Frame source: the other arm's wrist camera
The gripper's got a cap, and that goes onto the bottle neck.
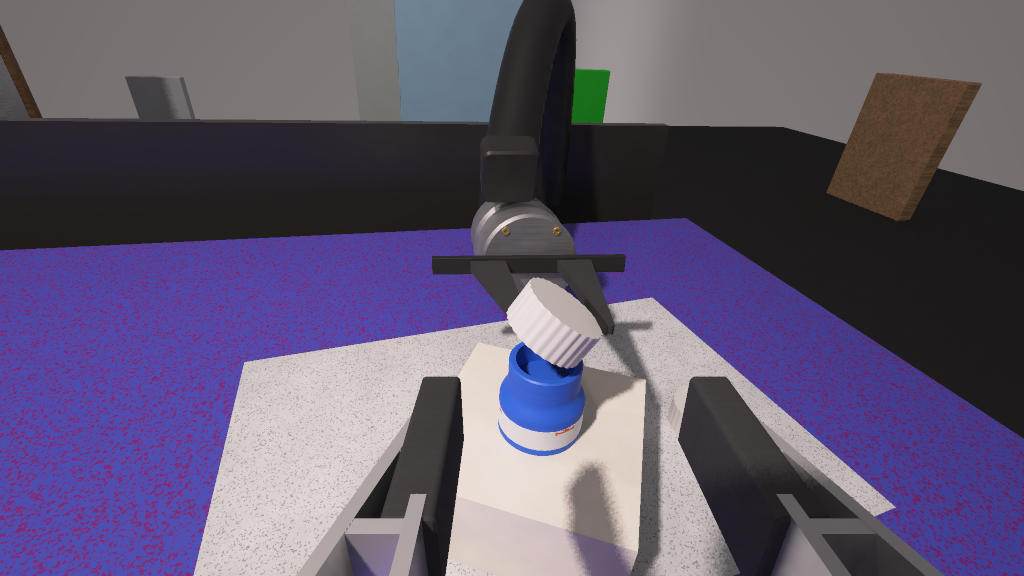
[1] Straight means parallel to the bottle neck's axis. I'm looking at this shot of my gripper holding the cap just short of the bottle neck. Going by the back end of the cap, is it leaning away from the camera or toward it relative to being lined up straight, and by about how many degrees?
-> Away from the camera, 10°
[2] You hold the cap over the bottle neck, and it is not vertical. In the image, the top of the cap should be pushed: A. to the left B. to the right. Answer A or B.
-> A
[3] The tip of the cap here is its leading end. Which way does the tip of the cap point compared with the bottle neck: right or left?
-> Left
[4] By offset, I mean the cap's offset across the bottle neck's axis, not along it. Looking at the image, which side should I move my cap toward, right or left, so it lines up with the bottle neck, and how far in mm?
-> Right, 2.8 mm
